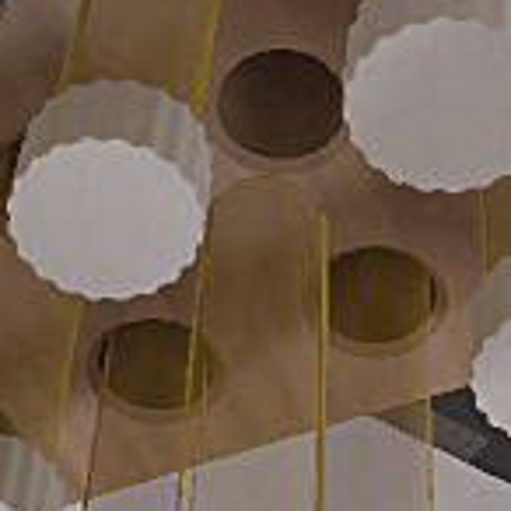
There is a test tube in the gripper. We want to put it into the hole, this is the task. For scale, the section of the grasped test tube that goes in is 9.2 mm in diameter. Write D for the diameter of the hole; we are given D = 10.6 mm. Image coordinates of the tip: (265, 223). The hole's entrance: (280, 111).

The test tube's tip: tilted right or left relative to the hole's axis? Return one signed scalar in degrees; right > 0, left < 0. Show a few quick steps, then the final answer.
Tip at (265, 223)
30 mm back along its center line: (251, 484)
If it were straight, that would be at (242, 504)
The difference has a component of 7.6 px right
At about 15.96 px/mm, that's 7.6 / 15.96 = 0.5 mm
Its back end leans asin(0.5 / 30) = 1° that way, so its tip points left
So: -1

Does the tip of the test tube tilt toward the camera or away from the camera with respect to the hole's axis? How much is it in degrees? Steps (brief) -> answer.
If it were straight, the test tube would be seen about 36° from end-on
It's seen about 33° from end-on
Its back end leans 36 - 33 = 3° toward the camera, so its tip points away from the camera
So: 3° away

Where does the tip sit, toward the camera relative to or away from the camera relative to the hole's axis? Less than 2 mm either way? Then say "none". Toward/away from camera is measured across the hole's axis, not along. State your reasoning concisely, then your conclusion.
Tip at (265, 223), hole at (280, 111)
Gap along the axis ≈ 15.2 mm
Pushed straight in, it lands at (276, 112)
Its miss has a component of 1.6 px away from the camera
Scale that way ≈ 10.47 px/mm
Offset = 1.6 / 10.47 = 0.2 mm
So: none
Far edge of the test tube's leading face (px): (261, 269)
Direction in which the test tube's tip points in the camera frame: [-0.11, -0.70, 0.71]
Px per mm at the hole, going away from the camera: 10.5
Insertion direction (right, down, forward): [-0.08, -0.74, 0.67]
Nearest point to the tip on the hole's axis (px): (270, 221)
